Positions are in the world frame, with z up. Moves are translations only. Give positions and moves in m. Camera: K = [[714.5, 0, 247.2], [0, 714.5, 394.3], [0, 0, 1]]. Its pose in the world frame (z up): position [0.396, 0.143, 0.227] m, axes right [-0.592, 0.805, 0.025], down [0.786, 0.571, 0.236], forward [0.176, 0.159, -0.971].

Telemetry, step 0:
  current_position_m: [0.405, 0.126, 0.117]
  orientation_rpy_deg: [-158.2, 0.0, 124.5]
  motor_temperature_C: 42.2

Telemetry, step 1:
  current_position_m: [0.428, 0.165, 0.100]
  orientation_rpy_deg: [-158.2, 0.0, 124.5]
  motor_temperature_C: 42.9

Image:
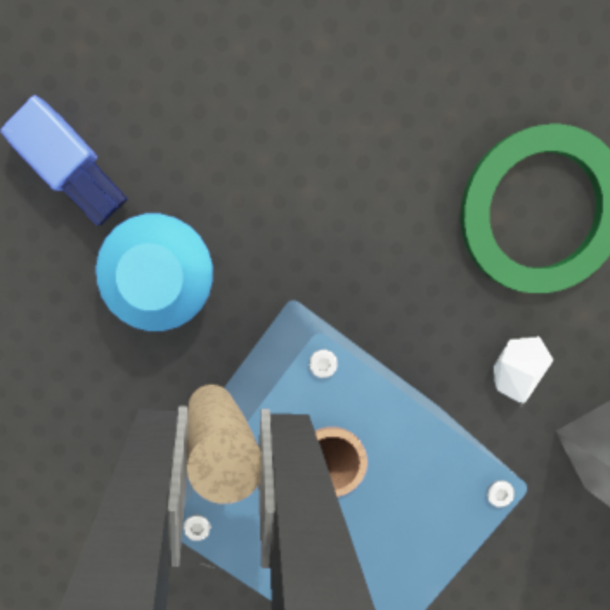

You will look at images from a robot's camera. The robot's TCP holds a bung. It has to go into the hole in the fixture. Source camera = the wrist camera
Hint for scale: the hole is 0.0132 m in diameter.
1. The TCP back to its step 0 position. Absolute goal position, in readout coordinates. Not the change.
[0.405, 0.126, 0.117]
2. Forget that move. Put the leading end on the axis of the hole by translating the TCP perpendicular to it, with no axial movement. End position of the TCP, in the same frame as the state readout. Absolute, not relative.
[0.423, 0.195, 0.100]
